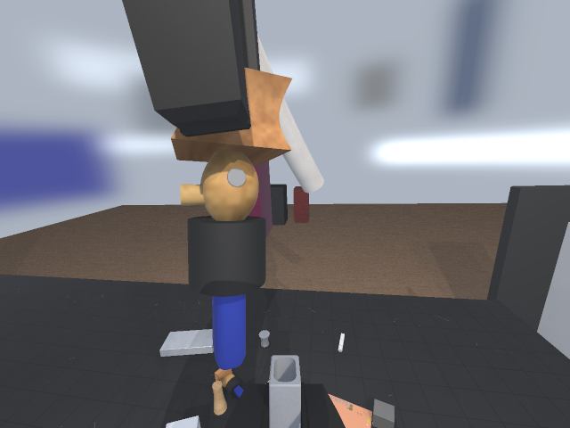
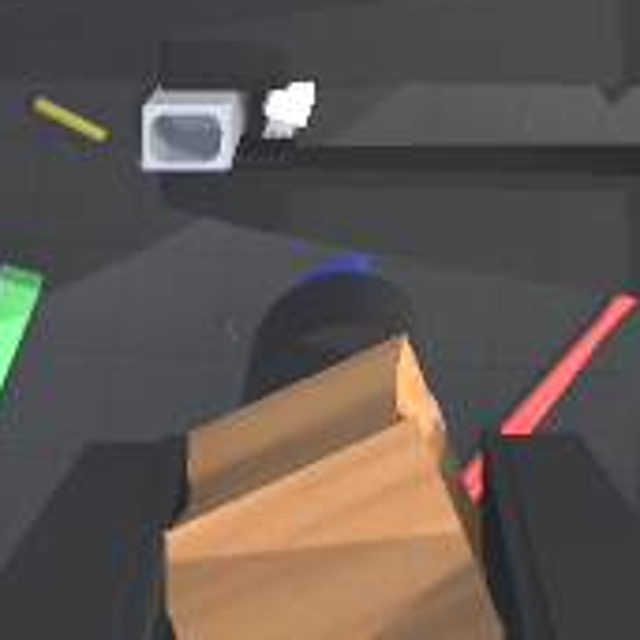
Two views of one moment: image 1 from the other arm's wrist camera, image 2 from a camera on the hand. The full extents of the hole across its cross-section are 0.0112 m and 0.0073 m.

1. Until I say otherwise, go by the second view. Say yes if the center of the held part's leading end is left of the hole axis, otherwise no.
No

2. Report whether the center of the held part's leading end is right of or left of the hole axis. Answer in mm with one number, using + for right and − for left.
25

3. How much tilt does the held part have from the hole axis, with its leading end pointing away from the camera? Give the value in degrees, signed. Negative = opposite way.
0

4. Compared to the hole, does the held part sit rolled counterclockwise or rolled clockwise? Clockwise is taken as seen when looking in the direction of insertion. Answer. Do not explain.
Counterclockwise

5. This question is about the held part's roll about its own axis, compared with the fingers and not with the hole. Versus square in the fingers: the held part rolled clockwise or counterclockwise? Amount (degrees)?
Counterclockwise, 23°

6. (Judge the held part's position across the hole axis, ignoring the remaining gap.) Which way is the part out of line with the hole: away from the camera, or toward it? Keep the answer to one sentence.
It is out of line away from the camera.
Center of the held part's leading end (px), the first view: (228, 356)
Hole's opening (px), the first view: (284, 368)
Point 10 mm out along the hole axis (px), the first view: (284, 339)
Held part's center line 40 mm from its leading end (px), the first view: (227, 177)
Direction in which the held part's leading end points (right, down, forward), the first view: [-0.01, 1.00, 0.07]
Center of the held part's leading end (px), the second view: (334, 281)
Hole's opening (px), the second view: (185, 138)
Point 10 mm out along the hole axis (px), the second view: (174, 158)
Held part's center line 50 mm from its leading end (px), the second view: (333, 544)
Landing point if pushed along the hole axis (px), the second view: (335, 222)
